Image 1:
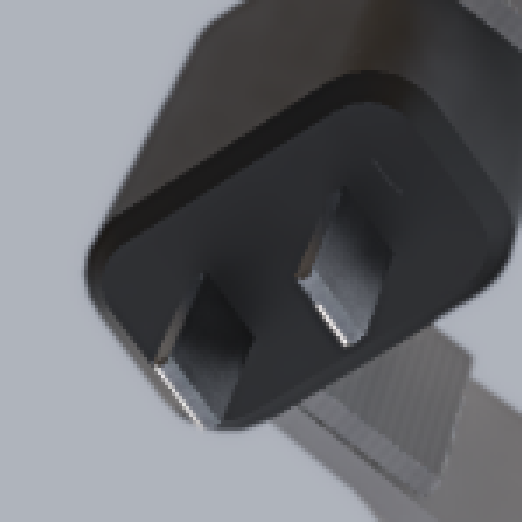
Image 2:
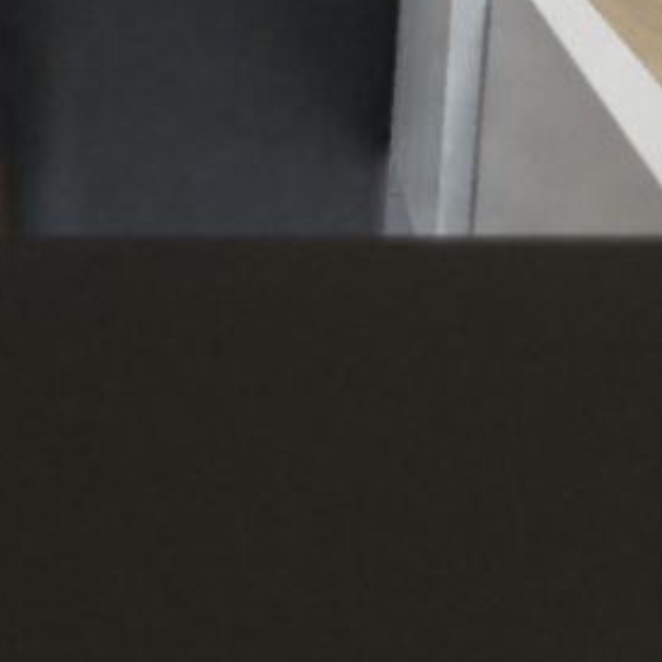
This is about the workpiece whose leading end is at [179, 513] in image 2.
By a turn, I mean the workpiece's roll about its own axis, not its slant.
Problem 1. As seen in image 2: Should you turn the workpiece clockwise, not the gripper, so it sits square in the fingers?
Yes
